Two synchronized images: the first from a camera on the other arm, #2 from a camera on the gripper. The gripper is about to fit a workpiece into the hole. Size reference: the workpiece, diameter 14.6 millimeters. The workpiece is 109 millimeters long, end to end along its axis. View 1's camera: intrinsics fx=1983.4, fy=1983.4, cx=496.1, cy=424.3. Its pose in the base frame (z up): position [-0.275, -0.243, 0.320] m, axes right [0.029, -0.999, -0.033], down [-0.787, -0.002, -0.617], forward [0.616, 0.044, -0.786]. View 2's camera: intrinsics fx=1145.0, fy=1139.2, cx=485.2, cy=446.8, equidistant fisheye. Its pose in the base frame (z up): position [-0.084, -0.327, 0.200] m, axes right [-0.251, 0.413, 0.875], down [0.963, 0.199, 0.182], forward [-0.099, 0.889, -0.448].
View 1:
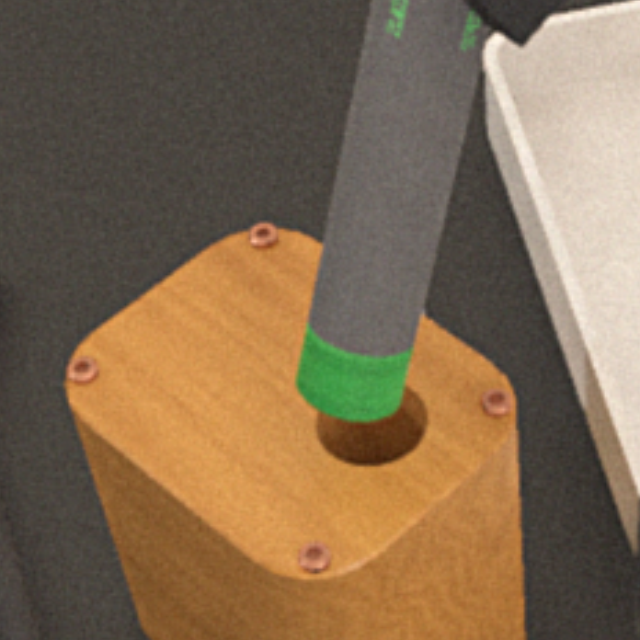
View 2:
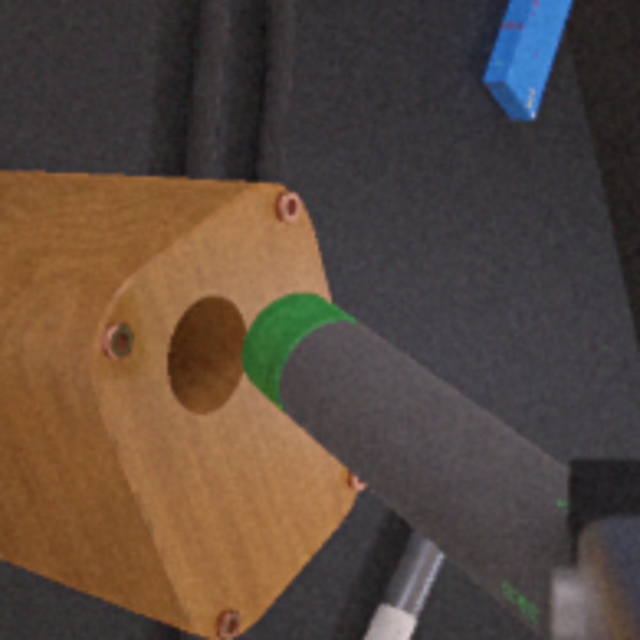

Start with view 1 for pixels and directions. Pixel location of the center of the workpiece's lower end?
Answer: [347, 396]
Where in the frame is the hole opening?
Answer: [371, 421]
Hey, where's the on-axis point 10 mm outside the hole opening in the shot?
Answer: [365, 376]
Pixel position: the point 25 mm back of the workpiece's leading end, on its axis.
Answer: [382, 234]
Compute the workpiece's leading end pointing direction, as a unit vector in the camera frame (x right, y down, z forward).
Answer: [-0.22, 0.83, 0.51]
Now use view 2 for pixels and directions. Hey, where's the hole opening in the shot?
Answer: [209, 355]
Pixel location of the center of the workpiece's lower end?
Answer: [288, 341]
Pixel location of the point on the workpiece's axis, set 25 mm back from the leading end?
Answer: [394, 425]
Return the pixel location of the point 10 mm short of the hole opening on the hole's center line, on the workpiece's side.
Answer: [266, 365]
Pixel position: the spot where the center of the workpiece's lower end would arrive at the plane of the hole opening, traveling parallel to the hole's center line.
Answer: [227, 331]
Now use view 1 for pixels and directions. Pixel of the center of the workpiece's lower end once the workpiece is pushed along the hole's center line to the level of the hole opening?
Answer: [353, 443]
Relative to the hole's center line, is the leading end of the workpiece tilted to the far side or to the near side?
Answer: near side
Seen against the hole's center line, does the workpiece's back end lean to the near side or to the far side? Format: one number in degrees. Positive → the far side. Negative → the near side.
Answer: 18
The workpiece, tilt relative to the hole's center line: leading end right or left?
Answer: left
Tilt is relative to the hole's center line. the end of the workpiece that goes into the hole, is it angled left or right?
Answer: left
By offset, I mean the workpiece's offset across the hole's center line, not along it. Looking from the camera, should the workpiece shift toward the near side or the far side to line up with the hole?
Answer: Far side
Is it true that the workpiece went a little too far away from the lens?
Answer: No
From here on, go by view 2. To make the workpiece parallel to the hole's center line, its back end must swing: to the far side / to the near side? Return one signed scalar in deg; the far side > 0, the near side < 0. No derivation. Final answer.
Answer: 18
